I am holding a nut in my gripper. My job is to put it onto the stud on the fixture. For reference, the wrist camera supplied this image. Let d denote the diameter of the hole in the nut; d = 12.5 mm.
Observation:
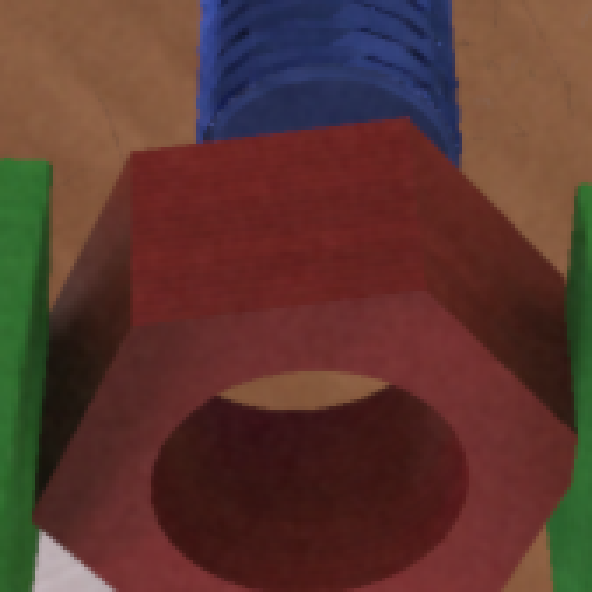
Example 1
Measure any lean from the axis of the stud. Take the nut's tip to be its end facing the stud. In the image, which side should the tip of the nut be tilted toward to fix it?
Right
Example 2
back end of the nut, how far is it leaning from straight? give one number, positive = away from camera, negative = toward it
+2°
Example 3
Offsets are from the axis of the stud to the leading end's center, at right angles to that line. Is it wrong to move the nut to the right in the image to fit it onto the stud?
No
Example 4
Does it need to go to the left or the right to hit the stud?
right
